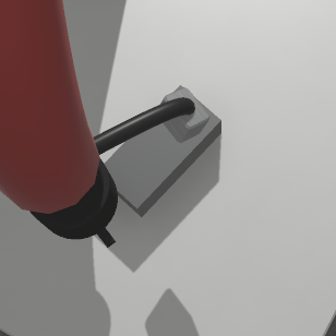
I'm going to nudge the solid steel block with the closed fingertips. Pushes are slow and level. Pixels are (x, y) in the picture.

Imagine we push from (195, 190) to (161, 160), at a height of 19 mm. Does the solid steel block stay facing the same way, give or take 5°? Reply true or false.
false
